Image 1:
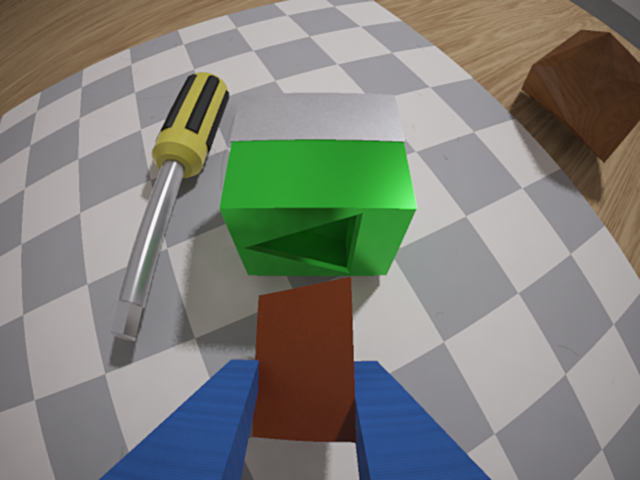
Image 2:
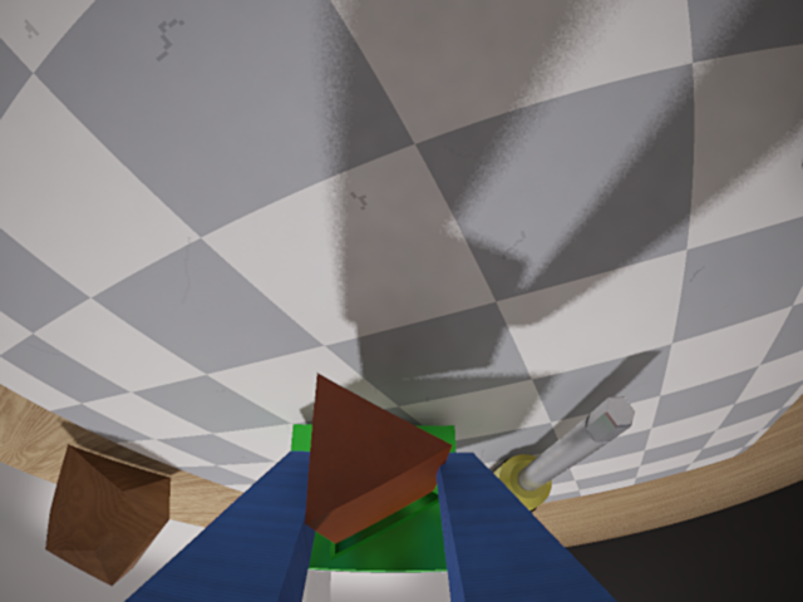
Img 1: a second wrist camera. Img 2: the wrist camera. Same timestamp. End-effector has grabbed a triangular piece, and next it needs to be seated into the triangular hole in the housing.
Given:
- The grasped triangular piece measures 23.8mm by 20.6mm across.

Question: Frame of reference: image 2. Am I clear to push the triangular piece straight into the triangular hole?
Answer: Yes. It's lined up and straight, so slide it straight in.
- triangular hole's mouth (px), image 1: [317, 248]
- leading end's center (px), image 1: [317, 295]
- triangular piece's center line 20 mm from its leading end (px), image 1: [317, 381]
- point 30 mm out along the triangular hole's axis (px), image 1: [318, 368]
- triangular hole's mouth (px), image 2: [371, 496]
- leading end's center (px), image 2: [369, 490]
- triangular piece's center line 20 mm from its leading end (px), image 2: [363, 467]
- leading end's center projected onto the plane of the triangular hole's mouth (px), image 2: [372, 500]
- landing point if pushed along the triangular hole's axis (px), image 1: [316, 246]

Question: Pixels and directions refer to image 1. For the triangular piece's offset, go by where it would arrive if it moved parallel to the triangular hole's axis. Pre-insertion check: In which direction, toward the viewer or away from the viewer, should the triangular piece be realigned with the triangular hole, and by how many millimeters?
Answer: Away from the viewer, 1.1 mm

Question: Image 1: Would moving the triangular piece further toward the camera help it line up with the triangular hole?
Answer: No

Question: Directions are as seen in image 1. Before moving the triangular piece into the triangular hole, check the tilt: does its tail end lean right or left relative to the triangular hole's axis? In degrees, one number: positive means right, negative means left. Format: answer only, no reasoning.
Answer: 0
